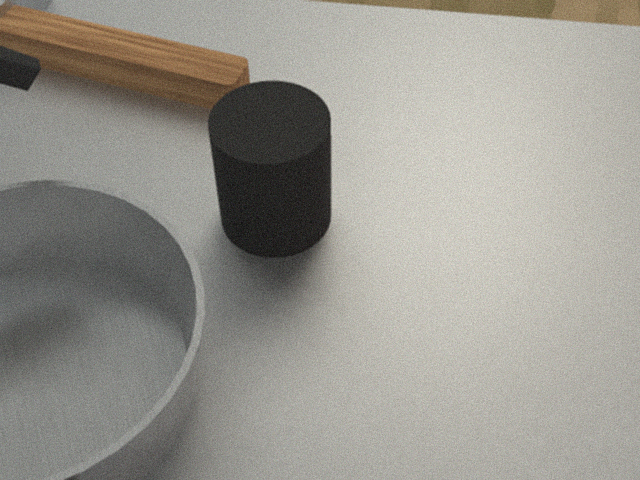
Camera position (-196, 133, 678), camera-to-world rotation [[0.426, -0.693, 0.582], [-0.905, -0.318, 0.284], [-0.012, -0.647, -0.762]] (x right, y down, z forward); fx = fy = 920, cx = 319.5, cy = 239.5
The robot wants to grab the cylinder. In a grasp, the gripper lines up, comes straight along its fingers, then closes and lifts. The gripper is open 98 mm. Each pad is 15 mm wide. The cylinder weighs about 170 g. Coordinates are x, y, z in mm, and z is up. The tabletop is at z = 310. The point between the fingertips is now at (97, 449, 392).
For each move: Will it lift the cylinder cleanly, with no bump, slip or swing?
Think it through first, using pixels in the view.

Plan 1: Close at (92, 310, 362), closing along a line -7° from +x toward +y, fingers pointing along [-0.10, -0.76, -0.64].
Open fingertips: (192, 198) and (306, 82)
Their height above the table: 52 mm
Way in: clear.
The fingers overlap it by 25 mm from their tips.
Width at the pads: 56 mm
Once gripped, the pads press on it about 15° from head-on.
Weight: about 170 g
Center of mass: (273, 170)
The pads can hold that.
Answer: Yes
